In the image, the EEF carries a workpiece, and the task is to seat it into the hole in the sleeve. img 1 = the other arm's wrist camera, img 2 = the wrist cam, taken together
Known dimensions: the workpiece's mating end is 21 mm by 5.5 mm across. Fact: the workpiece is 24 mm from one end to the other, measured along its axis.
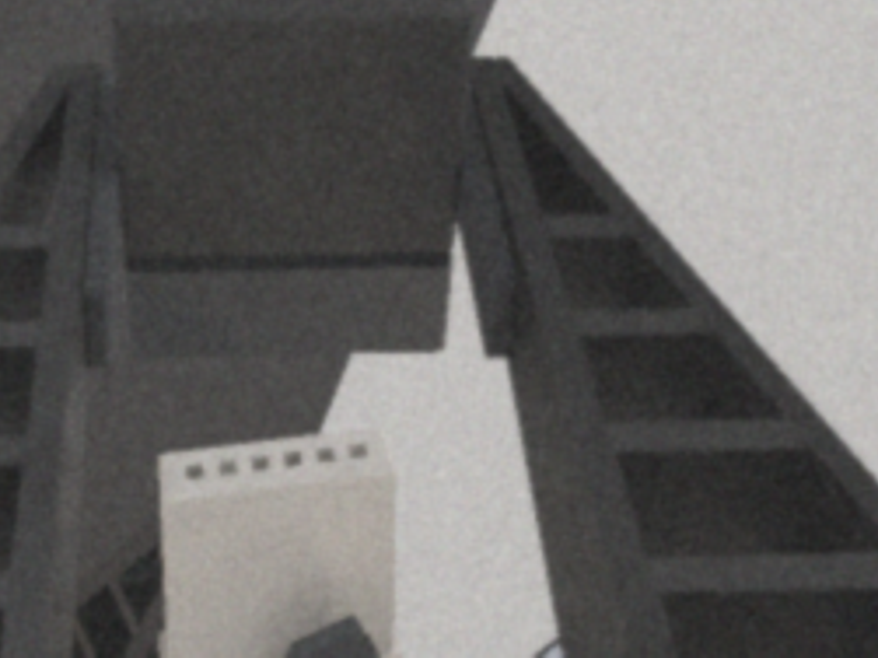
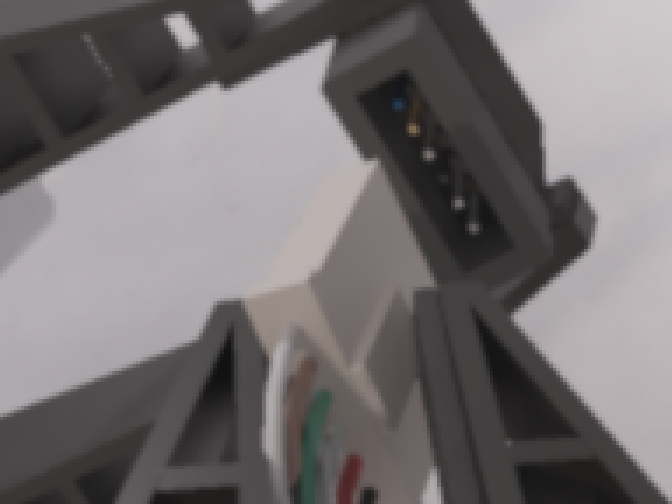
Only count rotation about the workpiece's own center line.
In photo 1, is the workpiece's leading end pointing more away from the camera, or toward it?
Toward
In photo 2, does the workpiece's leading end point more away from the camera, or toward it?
Away
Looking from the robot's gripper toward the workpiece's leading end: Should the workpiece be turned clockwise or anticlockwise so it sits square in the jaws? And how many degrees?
21.7° clockwise
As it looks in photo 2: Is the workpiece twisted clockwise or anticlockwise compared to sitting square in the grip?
Anticlockwise
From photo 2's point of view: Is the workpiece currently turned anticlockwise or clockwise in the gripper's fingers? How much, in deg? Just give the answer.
21.7° anticlockwise
